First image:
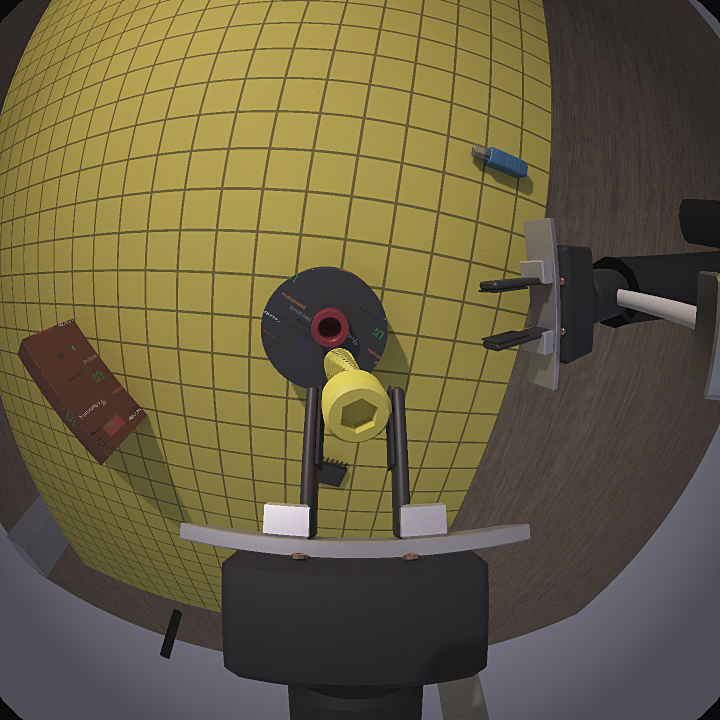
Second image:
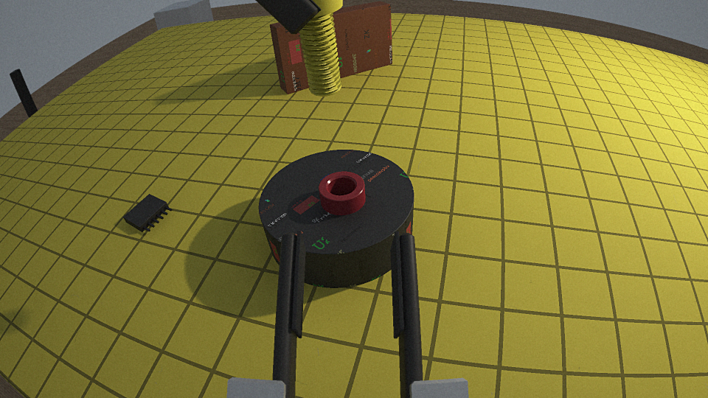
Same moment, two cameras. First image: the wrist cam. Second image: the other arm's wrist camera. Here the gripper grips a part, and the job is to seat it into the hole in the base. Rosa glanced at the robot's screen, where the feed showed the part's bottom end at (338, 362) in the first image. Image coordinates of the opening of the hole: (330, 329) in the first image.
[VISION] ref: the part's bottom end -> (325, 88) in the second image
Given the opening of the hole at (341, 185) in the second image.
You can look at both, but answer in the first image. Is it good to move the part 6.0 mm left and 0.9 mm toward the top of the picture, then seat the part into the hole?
No. Swing the part's tail end 7° left, pivoting on its tip. Then make that move, and push it straight in.
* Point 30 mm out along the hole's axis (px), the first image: (328, 341)
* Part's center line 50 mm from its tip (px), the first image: (356, 409)
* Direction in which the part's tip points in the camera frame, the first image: [-0.19, -0.33, 0.92]
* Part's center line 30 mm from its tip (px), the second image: (317, 32)
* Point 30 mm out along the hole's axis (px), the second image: (336, 142)
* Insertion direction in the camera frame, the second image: [0.07, 0.75, 0.66]
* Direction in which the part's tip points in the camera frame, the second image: [0.08, 0.66, 0.75]
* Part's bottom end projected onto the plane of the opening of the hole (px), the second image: (338, 191)
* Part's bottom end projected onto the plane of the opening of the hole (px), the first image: (338, 330)
